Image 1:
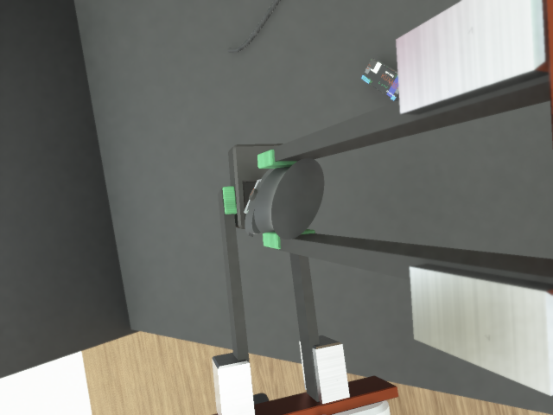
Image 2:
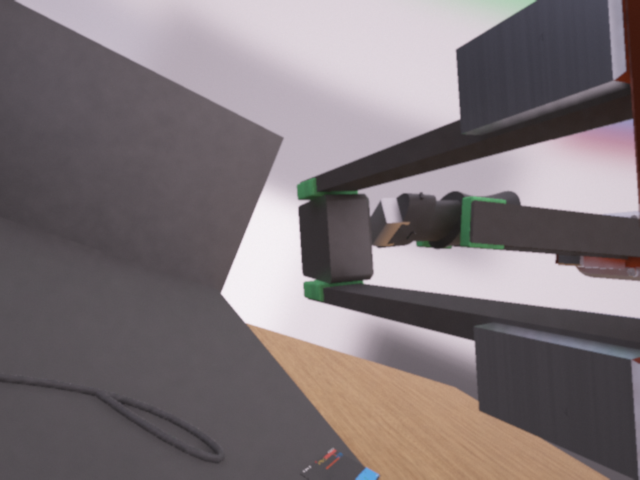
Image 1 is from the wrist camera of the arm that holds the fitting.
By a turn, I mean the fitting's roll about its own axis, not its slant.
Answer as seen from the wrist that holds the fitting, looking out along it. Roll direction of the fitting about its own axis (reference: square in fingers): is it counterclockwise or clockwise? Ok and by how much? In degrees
clockwise, 28 degrees

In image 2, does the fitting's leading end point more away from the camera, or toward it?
toward

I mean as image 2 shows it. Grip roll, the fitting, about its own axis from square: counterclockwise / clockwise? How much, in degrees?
counterclockwise, 28 degrees

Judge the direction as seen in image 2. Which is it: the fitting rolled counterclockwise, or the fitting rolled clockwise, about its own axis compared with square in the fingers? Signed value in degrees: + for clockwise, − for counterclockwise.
-28

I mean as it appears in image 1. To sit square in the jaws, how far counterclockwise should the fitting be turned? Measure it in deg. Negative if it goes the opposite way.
+28
